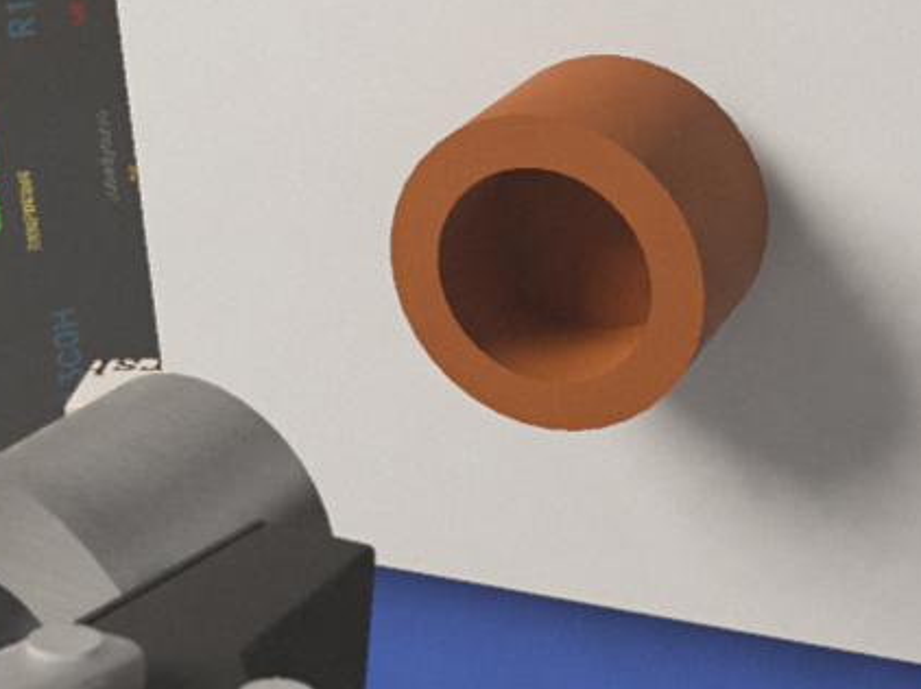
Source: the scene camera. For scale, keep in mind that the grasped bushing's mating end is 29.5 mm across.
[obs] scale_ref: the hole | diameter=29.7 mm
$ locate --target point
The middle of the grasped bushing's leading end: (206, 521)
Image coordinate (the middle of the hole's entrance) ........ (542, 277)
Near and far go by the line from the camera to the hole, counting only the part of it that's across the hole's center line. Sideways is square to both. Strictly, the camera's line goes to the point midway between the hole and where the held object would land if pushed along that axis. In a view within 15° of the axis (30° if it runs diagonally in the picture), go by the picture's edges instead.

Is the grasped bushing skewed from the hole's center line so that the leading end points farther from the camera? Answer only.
No
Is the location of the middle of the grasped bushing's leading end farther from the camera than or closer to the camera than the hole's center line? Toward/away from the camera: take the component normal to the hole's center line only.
Closer
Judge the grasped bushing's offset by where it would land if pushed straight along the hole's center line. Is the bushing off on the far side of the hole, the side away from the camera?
No
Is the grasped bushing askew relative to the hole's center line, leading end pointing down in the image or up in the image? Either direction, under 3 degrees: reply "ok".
Down
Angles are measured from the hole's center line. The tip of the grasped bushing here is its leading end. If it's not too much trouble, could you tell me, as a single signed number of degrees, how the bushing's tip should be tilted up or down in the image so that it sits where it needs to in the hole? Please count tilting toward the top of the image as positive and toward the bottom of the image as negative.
+5.4°
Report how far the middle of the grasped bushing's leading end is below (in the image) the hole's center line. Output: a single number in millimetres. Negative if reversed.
-5.0
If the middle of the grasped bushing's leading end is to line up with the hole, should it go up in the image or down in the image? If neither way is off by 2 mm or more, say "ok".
Down
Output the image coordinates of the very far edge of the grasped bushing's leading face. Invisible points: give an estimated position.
(132, 592)
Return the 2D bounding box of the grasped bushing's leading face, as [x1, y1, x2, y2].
[82, 373, 337, 663]
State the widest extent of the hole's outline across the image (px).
232 px
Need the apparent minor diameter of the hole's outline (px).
195 px
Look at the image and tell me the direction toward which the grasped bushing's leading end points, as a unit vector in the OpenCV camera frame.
[0.48, -0.34, 0.81]
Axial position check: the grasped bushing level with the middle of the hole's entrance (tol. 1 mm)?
No
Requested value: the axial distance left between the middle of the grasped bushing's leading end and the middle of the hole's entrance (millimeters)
80.0 mm
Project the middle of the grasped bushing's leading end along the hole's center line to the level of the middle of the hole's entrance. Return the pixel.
(543, 222)
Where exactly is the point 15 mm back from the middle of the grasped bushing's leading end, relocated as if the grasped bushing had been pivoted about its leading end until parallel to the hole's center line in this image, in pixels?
(111, 604)
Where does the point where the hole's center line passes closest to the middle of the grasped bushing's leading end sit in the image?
(209, 592)
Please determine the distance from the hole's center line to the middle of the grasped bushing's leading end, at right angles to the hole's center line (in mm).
7.6 mm
